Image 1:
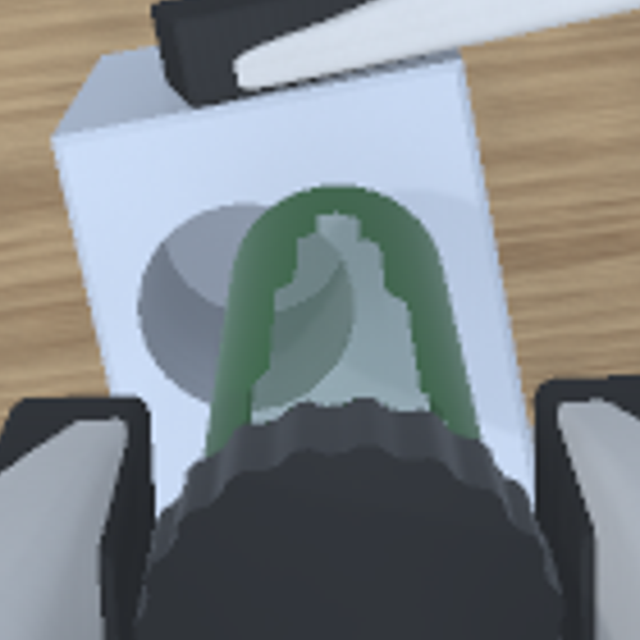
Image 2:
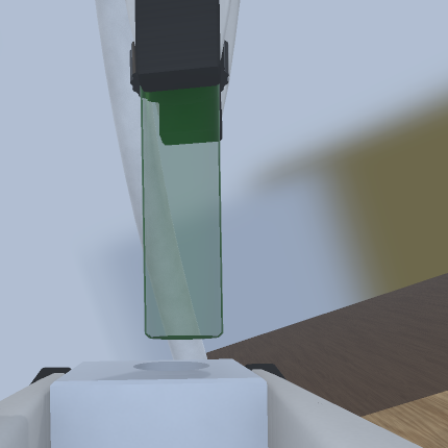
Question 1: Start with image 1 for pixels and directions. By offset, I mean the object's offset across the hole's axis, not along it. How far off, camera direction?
5.4 mm too close to the camera.
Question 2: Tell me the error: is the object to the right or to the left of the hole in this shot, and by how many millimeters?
To the right, 9.0 millimeters
